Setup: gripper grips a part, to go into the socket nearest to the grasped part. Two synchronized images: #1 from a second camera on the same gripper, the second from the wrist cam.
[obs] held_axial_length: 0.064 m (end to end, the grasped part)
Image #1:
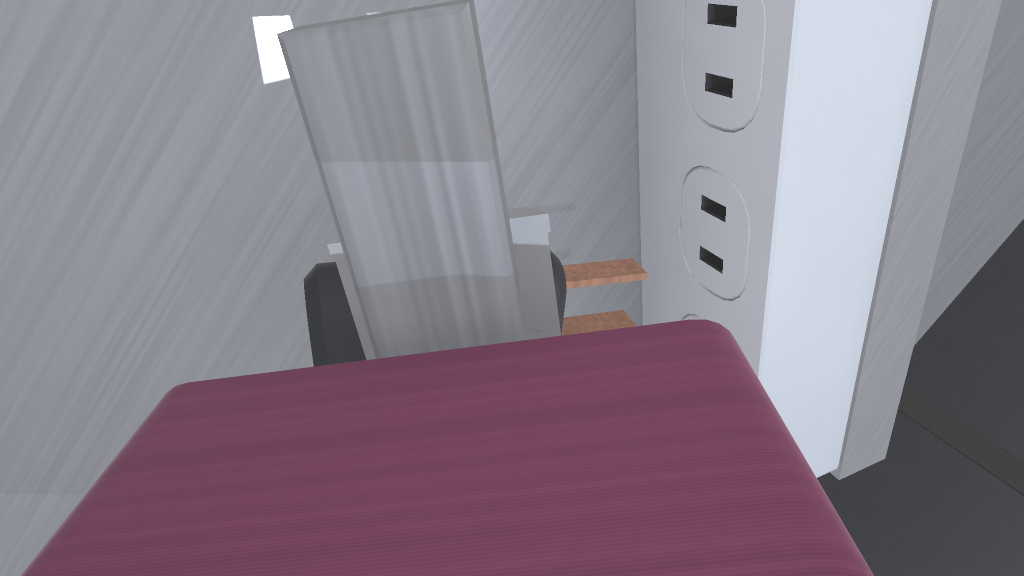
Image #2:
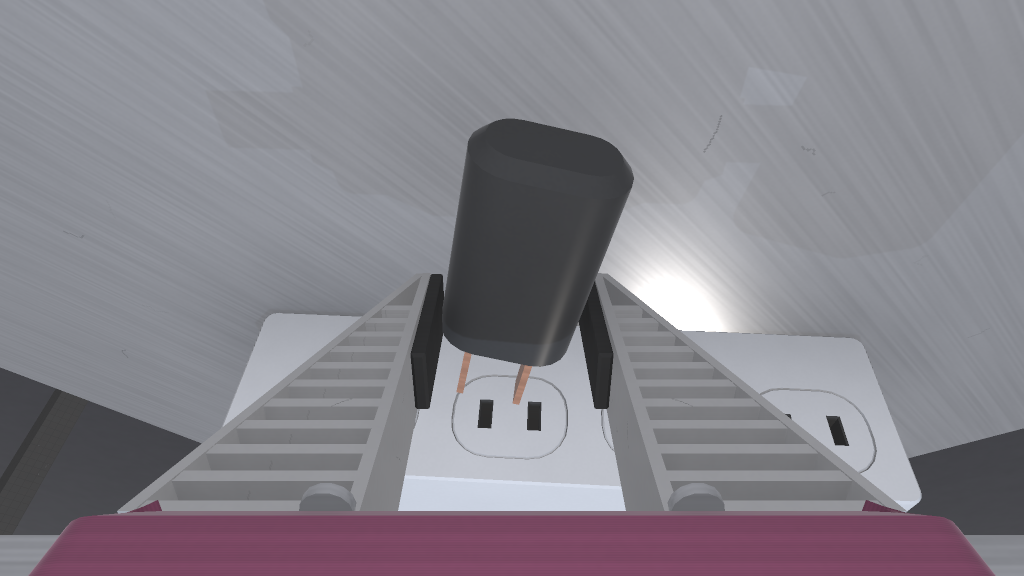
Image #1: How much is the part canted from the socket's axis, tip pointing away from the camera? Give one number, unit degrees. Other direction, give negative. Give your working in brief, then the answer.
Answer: If it were straight, the part would be seen about 65° from end-on
It's seen about 62° from end-on
Its rear end leans 65 - 62 = 3° toward the camera, so its tip points away from the camera
Final answer: 3
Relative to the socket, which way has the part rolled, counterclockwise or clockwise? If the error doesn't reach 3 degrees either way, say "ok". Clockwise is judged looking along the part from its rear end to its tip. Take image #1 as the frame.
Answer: clockwise
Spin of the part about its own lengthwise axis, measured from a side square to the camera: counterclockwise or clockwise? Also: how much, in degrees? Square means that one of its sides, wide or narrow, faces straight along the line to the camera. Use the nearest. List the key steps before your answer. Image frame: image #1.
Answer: Across its tip, its midline runs from (630, 323) to (641, 265)
Square to the camera, that would run from (640, 329) to (631, 261)
So it's rolled about 35° clockwise
Final answer: 35 degrees clockwise
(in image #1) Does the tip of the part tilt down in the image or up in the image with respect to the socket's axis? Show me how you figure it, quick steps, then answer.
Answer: Tip at (635, 295)
50 mm back along its center line: (392, 325)
If it were straight, that would be at (402, 373)
The difference has a component of 48.7 px up in the image
At about 5.4 px/mm, that's 48.7 / 5.4 = 9.0 mm
Its rear end leans asin(9.0 / 50) = 10° that way, so its tip points down in the image
Final answer: down
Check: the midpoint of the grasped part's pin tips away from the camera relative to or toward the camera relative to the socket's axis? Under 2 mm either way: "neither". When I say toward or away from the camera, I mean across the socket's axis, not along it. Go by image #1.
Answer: toward
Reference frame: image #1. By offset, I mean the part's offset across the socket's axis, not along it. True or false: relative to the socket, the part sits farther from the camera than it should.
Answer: False
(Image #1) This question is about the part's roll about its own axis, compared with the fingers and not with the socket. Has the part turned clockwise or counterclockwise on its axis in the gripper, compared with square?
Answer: clockwise
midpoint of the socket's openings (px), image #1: (712, 234)
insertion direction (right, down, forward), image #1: [0.92, -0.29, 0.26]
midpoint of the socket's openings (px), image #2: (509, 414)
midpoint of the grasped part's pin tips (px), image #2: (489, 387)
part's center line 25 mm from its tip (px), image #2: (509, 315)
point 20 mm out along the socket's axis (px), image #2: (510, 372)
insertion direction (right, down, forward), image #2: [0.00, 0.65, 0.76]
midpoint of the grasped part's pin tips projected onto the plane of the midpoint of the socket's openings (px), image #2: (491, 437)
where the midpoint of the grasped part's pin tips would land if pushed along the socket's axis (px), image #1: (730, 263)
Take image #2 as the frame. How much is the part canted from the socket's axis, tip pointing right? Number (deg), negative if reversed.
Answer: -10
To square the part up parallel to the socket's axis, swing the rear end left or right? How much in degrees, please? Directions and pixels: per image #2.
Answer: 10 degrees left
